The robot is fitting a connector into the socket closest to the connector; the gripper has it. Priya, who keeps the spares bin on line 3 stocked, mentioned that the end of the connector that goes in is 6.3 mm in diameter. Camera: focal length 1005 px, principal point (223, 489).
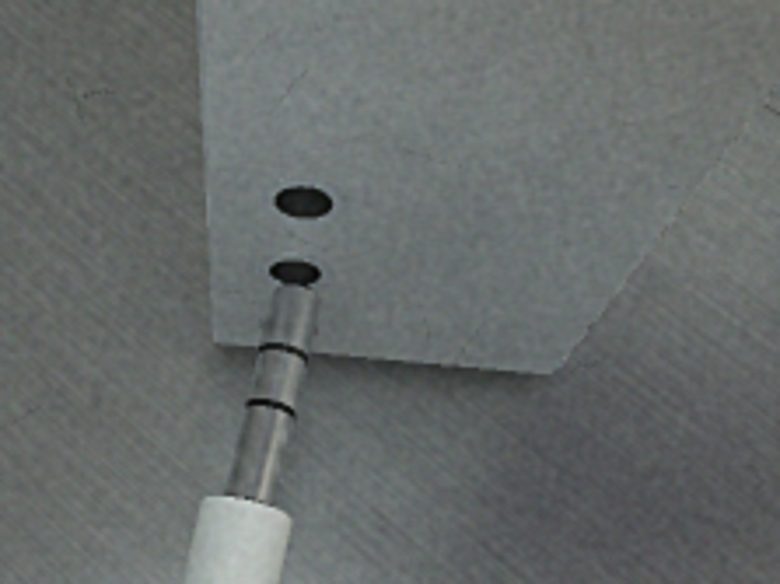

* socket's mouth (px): (295, 272)
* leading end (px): (298, 291)

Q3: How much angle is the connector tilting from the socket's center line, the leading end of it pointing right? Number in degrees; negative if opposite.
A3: 7
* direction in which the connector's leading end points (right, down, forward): [0.23, -0.94, 0.27]

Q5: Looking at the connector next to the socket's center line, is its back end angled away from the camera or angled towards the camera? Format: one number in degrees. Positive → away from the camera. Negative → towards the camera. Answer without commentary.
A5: 0
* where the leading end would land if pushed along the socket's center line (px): (299, 281)
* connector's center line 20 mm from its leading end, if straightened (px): (284, 438)

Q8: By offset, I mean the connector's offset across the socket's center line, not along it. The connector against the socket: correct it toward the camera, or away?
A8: toward the camera

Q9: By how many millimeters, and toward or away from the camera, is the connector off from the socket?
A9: 2.1 mm away from the camera.
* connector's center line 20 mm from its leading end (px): (264, 435)

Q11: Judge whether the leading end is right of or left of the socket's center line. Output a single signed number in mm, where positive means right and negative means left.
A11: 0.6

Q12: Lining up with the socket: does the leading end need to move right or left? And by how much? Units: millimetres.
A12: 0.6 mm left
